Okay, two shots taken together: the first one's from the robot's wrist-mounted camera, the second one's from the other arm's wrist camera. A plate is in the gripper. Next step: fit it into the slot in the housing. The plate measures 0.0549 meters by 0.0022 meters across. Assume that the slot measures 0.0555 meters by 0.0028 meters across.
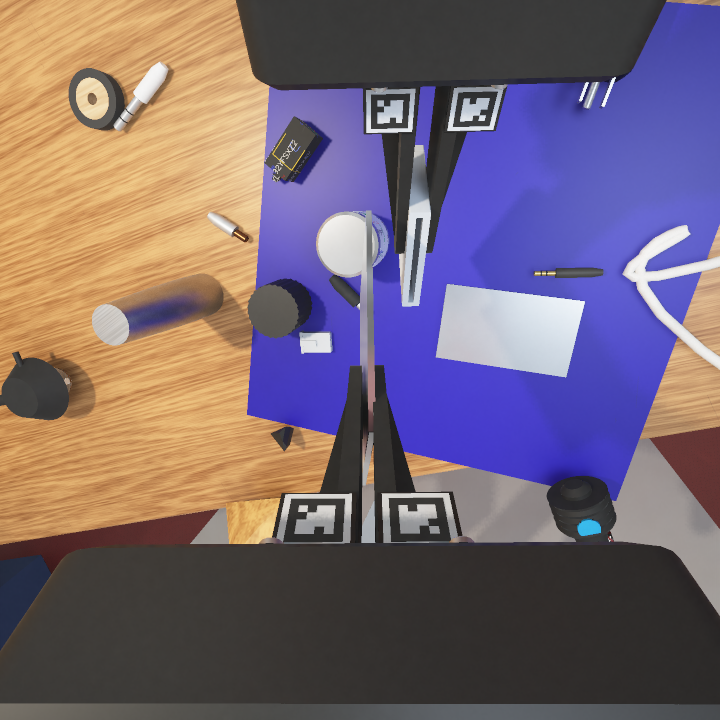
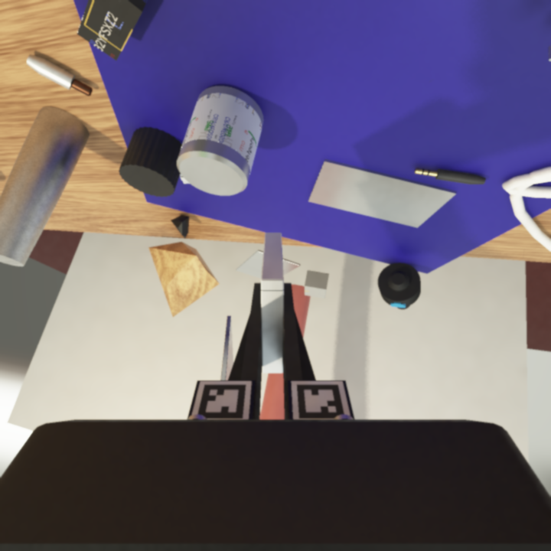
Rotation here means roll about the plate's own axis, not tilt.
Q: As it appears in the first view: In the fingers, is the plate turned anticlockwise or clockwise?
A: clockwise
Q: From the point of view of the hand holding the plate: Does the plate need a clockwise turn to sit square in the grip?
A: no
